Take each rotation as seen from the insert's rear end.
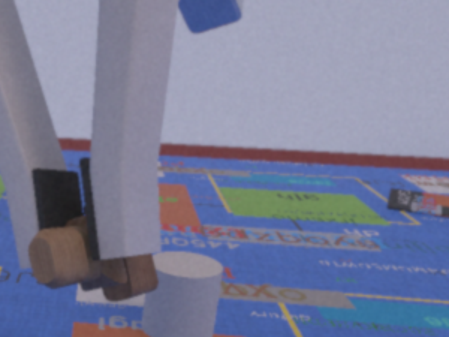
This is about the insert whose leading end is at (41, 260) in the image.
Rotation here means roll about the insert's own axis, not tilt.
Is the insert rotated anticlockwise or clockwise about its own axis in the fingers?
Clockwise
